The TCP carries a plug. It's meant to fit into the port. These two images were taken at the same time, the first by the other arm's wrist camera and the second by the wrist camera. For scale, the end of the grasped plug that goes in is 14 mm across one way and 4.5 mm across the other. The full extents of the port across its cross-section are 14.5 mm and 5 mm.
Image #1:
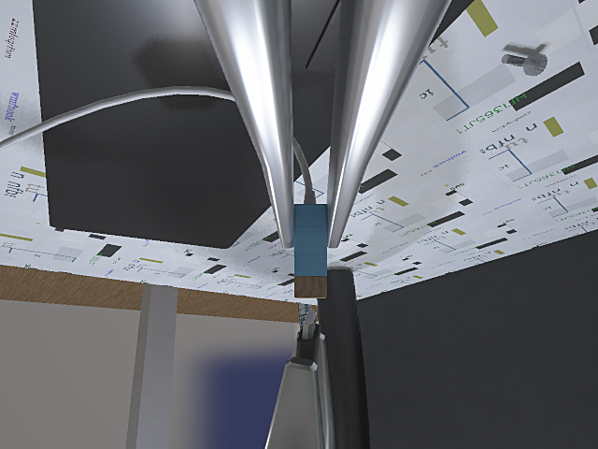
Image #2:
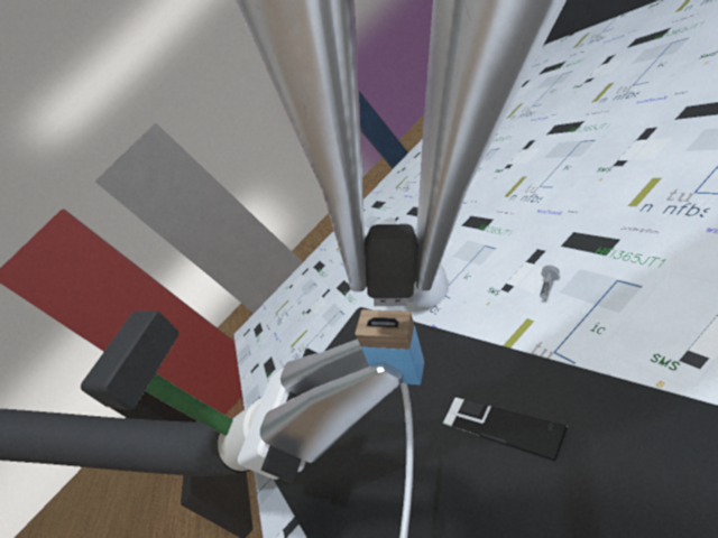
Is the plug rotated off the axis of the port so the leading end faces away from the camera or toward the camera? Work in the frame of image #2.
away

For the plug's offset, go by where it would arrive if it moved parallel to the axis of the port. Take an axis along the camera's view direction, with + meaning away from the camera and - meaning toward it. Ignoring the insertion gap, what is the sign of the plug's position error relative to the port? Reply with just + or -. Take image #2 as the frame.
-

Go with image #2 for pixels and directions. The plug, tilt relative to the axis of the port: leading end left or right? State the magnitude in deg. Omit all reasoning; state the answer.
left, 10 deg

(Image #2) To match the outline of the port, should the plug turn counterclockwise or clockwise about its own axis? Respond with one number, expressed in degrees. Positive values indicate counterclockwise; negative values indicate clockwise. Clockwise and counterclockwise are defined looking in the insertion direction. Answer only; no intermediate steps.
-12

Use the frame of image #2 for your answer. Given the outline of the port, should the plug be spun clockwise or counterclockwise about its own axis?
clockwise
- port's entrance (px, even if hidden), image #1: (309, 291)
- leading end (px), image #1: (310, 316)
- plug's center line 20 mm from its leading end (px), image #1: (307, 350)
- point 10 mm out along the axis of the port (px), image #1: (309, 312)
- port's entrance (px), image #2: (382, 322)
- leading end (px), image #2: (389, 302)
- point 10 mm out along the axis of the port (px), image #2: (378, 308)
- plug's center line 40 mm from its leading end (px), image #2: (391, 238)
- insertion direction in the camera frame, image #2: [0.25, 0.69, 0.68]
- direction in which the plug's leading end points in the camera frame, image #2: [0.04, 0.63, 0.77]
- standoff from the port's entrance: 1.41 cm
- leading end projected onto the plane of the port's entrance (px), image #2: (396, 321)
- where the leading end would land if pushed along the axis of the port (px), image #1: (310, 288)
